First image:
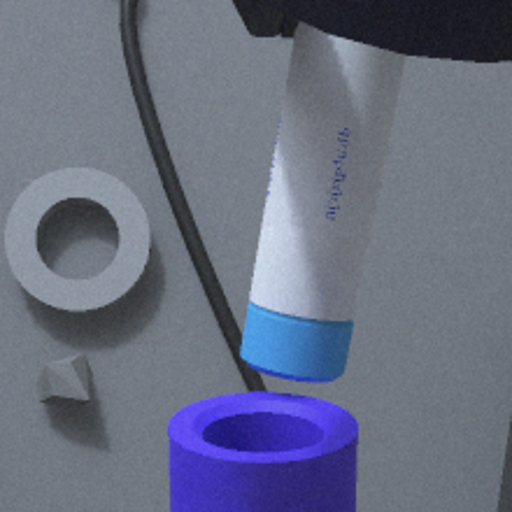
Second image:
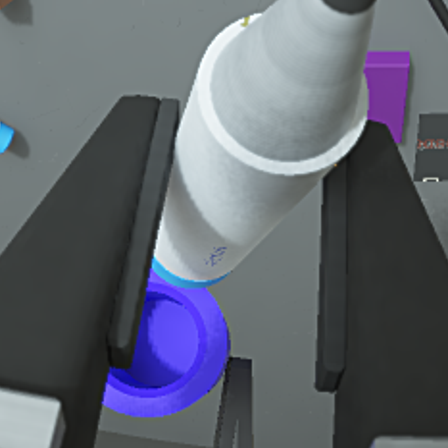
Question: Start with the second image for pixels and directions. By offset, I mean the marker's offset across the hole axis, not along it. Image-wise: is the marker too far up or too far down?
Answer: Too far up

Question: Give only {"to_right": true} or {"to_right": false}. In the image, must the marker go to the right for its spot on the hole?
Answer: {"to_right": false}

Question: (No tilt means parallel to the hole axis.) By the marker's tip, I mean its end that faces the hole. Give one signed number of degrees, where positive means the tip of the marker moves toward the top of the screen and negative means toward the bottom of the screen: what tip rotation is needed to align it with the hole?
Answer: 4

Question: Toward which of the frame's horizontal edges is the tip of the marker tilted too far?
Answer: Toward the bottom edge

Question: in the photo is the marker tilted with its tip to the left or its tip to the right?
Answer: left

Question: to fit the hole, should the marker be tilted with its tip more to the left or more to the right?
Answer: right
